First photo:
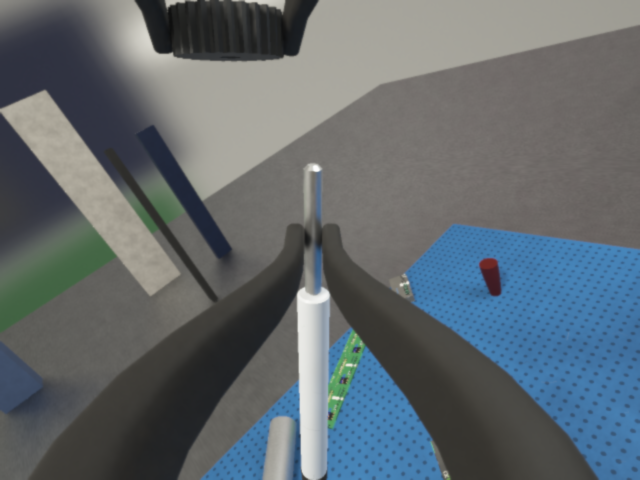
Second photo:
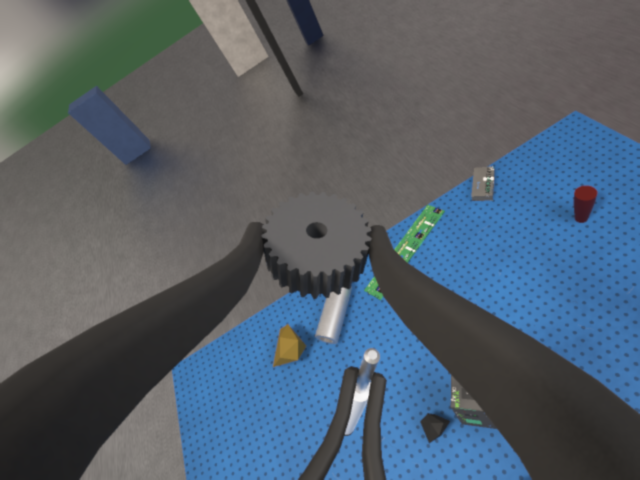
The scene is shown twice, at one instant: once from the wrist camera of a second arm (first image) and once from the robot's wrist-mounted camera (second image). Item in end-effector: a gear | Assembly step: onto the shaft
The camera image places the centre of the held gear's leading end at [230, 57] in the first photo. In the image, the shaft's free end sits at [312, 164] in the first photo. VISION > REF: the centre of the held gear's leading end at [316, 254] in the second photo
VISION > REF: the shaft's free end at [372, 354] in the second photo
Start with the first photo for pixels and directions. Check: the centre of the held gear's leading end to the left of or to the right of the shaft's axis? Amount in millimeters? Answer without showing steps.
23.5 mm left
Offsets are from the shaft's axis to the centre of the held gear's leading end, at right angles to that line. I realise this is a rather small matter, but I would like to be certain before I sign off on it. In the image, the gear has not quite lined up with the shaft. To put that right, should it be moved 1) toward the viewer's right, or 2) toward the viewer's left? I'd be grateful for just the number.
1
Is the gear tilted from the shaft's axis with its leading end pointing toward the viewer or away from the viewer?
Toward
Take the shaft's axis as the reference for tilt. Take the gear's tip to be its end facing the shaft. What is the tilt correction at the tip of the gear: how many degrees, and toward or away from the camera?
3.5° away from the camera
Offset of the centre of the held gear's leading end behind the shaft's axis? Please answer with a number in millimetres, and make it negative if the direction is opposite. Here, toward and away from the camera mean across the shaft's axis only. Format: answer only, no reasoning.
20.0
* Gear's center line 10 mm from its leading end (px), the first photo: [227, 20]
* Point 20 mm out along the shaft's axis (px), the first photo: [312, 93]
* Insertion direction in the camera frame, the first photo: [0.00, 0.91, 0.41]
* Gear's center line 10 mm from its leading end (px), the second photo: [316, 235]
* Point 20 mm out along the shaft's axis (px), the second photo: [380, 333]
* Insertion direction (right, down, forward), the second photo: [-0.02, 0.57, 0.82]
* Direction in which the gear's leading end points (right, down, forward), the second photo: [-0.02, 0.62, 0.78]
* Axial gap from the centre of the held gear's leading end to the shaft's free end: 29.3 mm
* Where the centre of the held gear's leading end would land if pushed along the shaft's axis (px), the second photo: [315, 295]
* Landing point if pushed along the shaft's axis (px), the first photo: [238, 152]
